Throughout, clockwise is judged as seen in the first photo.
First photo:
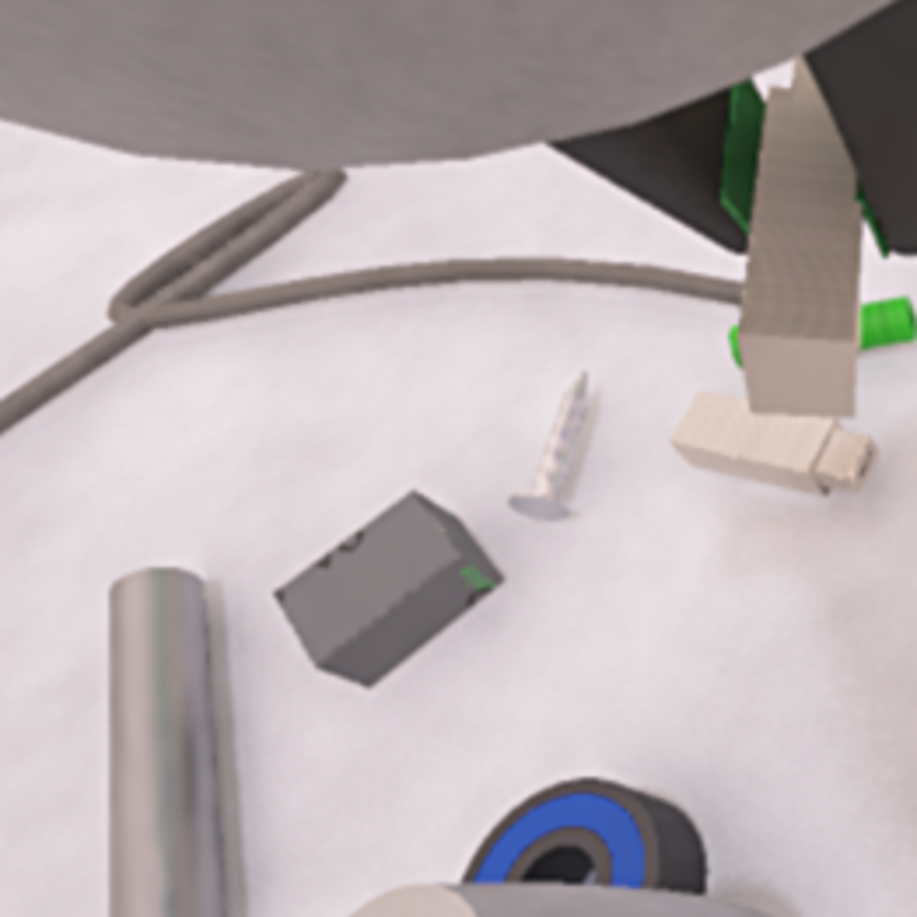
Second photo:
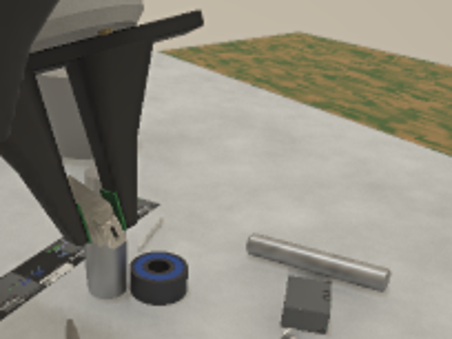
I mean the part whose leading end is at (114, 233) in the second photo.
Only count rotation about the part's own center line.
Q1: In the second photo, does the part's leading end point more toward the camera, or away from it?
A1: toward
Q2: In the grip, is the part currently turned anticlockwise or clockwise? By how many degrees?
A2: 13 deg clockwise
